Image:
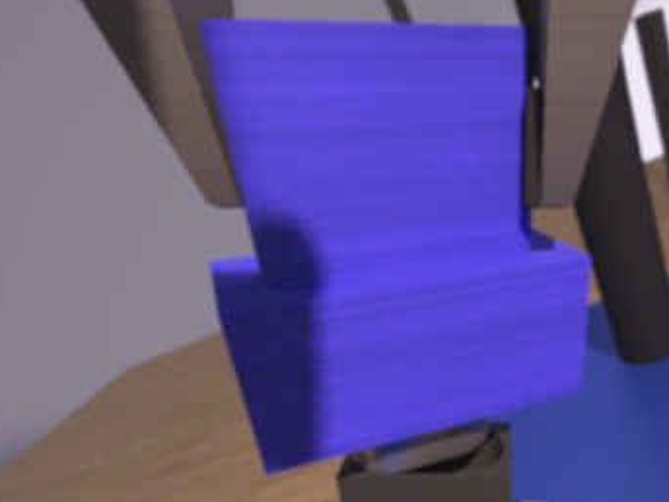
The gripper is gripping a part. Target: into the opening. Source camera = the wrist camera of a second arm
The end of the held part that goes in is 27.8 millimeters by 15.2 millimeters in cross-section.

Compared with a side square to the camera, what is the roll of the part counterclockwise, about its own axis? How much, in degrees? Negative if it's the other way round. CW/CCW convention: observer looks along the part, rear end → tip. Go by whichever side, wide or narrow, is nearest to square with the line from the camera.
16

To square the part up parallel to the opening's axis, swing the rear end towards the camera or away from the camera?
Away

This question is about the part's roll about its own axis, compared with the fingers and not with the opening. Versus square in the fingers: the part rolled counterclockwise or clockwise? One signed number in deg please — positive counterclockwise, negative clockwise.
27

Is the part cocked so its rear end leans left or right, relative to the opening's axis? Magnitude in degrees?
0°

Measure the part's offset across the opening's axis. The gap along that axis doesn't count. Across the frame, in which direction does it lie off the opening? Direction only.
left

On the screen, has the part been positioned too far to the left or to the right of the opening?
It has been positioned too far to the left.

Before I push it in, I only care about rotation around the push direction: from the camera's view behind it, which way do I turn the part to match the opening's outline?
Clockwise

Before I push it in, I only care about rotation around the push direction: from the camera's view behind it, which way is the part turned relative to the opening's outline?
Counterclockwise

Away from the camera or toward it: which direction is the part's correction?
Toward the camera.

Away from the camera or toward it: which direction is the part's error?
Away from the camera.

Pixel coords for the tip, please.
(421,442)

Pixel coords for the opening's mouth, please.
(429,448)

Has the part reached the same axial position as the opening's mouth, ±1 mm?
Yes

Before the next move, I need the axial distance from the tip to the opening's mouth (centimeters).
0.1

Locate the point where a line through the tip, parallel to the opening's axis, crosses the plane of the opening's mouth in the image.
(422,445)

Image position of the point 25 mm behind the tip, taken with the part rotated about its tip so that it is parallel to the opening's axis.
(410,324)
